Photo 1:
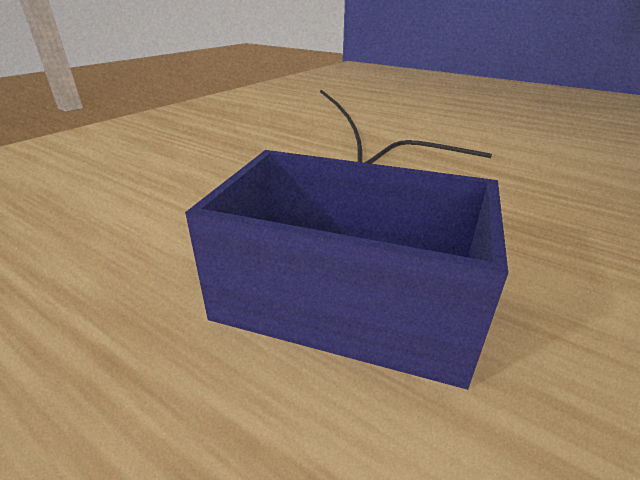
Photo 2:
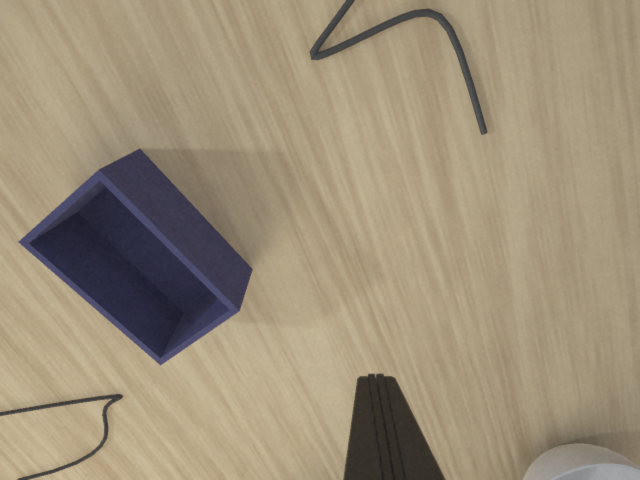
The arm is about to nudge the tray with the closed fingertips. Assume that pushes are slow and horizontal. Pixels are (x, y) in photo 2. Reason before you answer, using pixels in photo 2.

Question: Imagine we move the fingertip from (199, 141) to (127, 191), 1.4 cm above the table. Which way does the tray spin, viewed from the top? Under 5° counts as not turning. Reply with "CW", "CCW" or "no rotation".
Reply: Center of mass: (153, 253)
Looking along the push, its line passes 3.9 cm right of the center of mass.
Pushing on the right turns it counterclockwise.
Answer: CCW
